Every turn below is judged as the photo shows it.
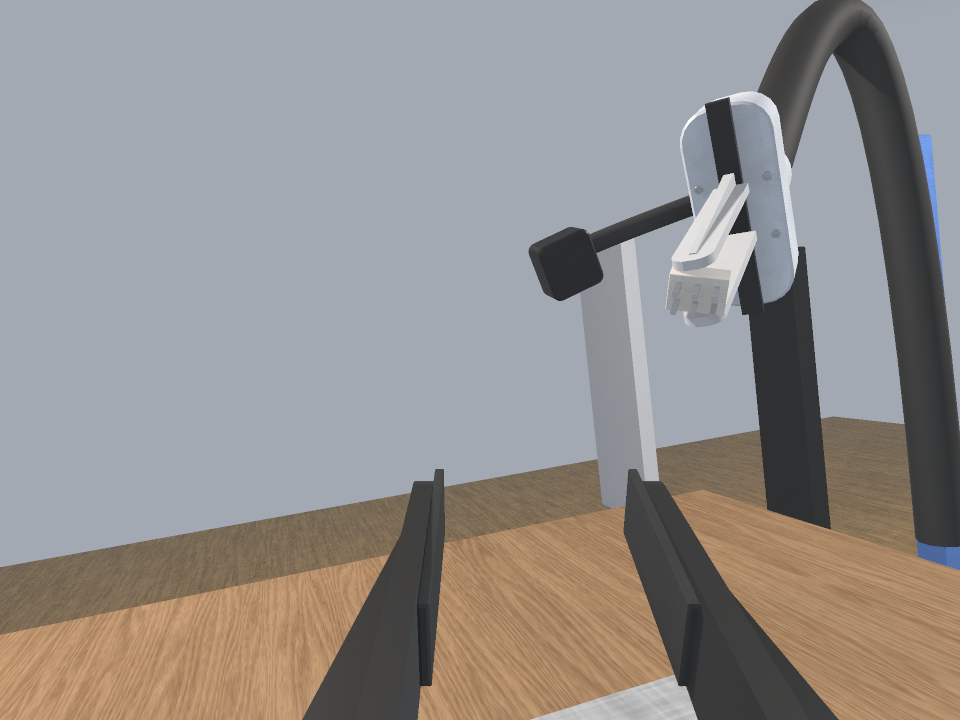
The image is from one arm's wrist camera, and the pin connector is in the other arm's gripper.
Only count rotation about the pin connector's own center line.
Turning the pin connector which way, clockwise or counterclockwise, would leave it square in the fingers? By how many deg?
17° counterclockwise
